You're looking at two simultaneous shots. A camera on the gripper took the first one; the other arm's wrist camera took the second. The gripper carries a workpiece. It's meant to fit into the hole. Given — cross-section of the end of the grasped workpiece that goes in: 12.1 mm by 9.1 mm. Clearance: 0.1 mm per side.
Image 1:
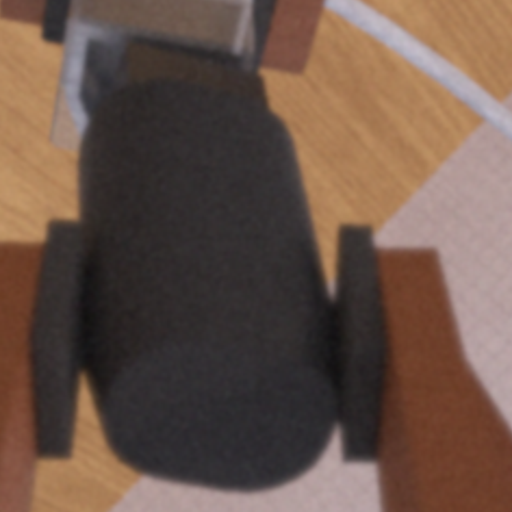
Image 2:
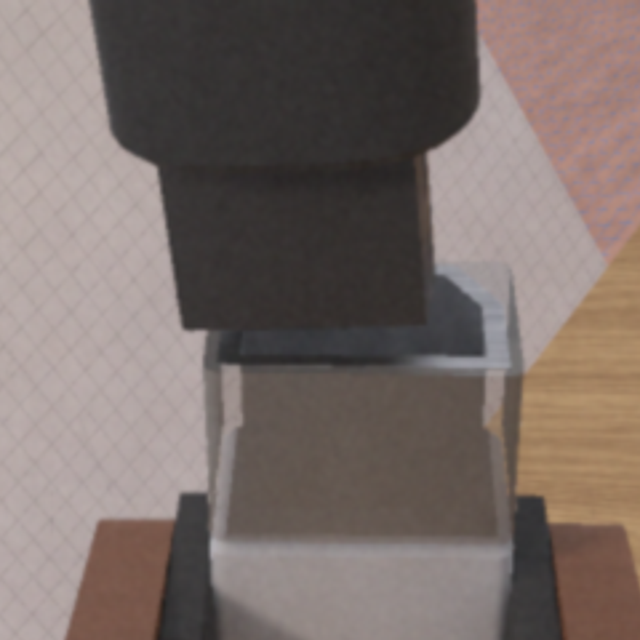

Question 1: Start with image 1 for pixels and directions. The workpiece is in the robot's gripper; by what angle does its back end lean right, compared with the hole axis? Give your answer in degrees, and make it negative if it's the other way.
5
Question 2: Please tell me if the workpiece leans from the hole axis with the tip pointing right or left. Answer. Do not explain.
Left
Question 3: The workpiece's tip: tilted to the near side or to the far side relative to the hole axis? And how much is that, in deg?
Near side, 1°
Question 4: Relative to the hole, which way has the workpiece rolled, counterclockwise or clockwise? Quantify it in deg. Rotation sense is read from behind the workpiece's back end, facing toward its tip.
Clockwise, 6°
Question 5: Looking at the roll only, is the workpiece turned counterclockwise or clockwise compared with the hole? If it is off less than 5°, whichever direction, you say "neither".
Clockwise
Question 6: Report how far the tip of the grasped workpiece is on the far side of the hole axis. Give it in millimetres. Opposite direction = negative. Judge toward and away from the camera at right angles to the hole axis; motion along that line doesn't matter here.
-1
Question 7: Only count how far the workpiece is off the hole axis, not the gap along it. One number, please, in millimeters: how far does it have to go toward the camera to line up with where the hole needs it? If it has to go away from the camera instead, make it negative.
-1 mm
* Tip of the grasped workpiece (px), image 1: (179, 102)
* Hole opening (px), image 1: (149, 98)
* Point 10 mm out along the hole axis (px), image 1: (145, 156)
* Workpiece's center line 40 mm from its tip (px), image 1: (219, 402)
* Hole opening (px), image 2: (364, 313)
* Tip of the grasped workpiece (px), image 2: (316, 290)
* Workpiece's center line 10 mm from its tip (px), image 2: (295, 99)
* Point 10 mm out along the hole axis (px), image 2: (365, 128)
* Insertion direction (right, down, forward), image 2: [-0.02, 0.80, 0.60]
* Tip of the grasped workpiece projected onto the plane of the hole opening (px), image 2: (316, 323)
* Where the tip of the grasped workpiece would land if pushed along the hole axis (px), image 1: (179, 92)
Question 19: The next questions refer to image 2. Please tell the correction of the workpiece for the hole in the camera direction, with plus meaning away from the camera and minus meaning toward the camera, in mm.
+1 mm
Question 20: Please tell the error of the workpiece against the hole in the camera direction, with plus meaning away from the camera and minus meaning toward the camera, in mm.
-1 mm
